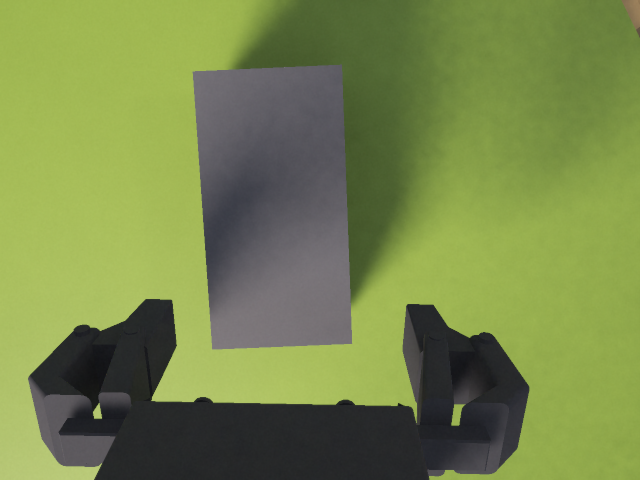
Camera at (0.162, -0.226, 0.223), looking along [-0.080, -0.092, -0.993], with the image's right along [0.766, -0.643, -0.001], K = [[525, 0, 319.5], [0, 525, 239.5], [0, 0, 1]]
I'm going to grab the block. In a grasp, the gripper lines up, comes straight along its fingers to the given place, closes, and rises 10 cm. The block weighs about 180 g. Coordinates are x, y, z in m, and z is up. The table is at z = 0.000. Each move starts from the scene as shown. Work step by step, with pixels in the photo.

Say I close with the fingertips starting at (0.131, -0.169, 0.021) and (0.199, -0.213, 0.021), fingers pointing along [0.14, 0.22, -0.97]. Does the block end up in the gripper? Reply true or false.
Open fingertips: (158, 111) and (372, 84)
Their height above the table: 0.021 m
Way in: clear.
The fingers overlap it by 0.023 m from their tips.
Width at the pads: 0.050 m
Once gripped, the pads press on it head-on.
Weight: about 180 g
Center of mass: (279, 208)
The pads can hold that.
Answer: true

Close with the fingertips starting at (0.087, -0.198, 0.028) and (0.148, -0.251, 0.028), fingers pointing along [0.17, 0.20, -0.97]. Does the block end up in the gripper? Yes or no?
Open fingertips: (118, 249) and (334, 252)
Their height above the table: 0.028 m
Way in: a finger hits the block at (350, 294).
Answer: No

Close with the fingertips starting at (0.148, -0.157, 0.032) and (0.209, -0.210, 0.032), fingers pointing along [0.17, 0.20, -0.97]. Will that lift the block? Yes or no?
Open fingertips: (162, 50) and (394, 53)
Their height above the table: 0.032 m
Way in: clear.
The fingers overlap it by 0.011 m from their tips.
Width at the pads: 0.049 m
Once gripped, the pads press on it head-on.
Weight: about 180 g
Center of mass: (279, 208)
The pads can hold that.
Answer: Yes

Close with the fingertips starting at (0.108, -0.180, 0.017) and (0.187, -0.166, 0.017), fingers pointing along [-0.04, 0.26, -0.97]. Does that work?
Open fingertips: (136, 174) and (270, 8)
Their height above the table: 0.017 m
Way in: clear.
The fingers overlap it by 0.027 m from their tips.
They meet a corner or a slope.
That's too steep for friction to hold.
Answer: No

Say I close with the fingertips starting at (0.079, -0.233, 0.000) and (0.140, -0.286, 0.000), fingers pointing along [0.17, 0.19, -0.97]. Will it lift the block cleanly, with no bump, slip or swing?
Open fingertips: (183, 311) and (369, 315)
Their height above the table: 0.000 m
Way in: a finger hits the table at (389, 337).
Answer: No.
